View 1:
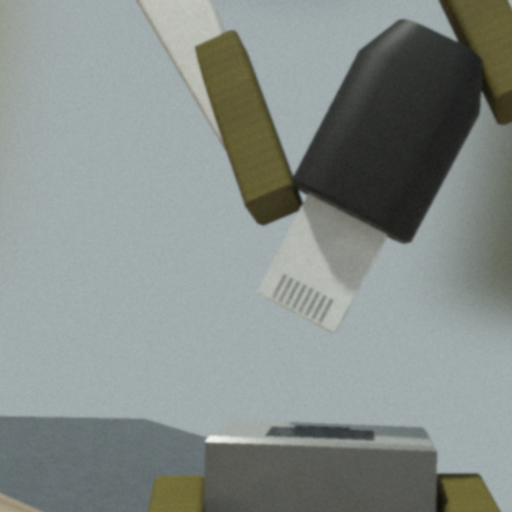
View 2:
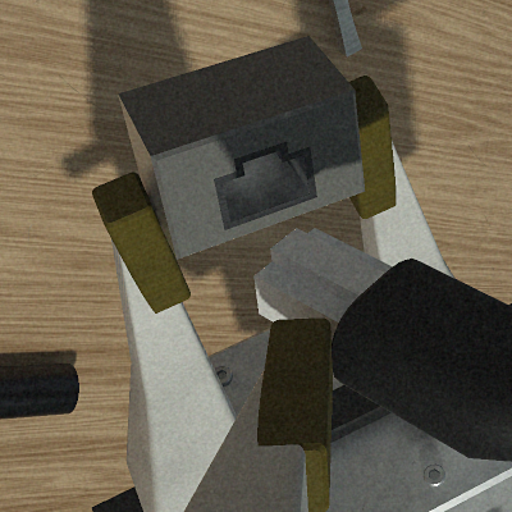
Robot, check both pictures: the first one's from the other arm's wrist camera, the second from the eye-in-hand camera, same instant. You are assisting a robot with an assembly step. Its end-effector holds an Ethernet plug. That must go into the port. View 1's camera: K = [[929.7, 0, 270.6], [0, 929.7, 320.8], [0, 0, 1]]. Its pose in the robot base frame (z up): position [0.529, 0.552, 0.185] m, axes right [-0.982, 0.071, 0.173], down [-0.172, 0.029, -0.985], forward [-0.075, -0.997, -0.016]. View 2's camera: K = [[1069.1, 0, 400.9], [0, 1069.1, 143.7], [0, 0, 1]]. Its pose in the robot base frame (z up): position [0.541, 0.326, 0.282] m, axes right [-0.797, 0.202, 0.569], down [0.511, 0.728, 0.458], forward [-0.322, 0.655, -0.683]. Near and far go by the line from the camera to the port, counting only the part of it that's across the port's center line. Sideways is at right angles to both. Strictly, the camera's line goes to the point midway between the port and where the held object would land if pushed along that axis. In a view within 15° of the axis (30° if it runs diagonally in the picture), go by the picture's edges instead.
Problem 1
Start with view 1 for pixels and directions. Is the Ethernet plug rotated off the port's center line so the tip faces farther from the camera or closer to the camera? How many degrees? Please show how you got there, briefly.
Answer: If it were straight, the Ethernet plug would be seen about 89° from end-on
It's seen about 87° from end-on
Its rear end leans 89 - 87 = 2° closer to the camera, so its tip points farther from the camera
=> 2° farther
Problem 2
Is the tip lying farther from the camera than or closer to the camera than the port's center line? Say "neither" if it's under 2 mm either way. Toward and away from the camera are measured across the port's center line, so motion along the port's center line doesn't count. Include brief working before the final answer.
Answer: View 1: tip at [297, 313], port at [321, 433]
View 2: tip at [285, 269], port at [267, 188]
Let g be the gap along the axis, d the offset away from view 1's camera, and s the offset to the right in view 1
s ≈ -3.7 mm
In view 1 it looks 16.1 mm out along the axis: 0.99 g + 0.14 d = 16.1
In view 2 it looks 10.2 mm out along the axis: 0.66 g - 0.73 d + 0.19 s = 10.2
Solving: g = 16.3 mm, d = -0.2 mm
=> neither
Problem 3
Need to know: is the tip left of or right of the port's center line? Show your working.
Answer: Tip at [297, 313], port at [321, 433]
Gap along the axis ≈ 16.3 mm
Pushed straight in, it lands at [293, 432]
Its miss has a component of 27.1 px left
Scale that way ≈ 7.34 px/mm
Offset = 27.1 / 7.34 = 3.7 mm
=> Left
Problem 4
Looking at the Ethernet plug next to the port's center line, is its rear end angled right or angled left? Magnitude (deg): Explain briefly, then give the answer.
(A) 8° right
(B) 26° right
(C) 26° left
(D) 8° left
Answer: Tip at [297, 313]
30 mm back along its center line: [402, 114]
If it were straight, that would be at [303, 91]
The difference has a component of 98.5 px right
At about 7.46 px/mm, that's 98.5 / 7.46 = 13.2 mm
Its rear end leans asin(13.2 / 30) = 26° that way, so its tip points left
=> B
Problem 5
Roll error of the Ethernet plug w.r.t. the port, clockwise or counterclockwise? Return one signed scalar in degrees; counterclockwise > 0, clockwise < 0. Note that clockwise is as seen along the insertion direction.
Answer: -3
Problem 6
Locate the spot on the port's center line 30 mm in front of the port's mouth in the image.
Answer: [327, 213]
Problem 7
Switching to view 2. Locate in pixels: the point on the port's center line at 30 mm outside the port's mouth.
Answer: [354, 324]
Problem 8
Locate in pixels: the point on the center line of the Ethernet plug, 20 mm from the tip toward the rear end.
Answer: [407, 335]
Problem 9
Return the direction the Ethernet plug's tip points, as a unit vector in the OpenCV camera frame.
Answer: [-0.80, -0.34, 0.50]
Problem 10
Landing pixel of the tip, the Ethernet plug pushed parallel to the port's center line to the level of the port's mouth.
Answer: [243, 199]
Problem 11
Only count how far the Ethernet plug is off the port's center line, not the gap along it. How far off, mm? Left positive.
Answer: 3.7 mm
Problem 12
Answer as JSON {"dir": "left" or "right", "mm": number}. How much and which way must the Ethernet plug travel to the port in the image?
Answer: {"dir": "right", "mm": 3.7}
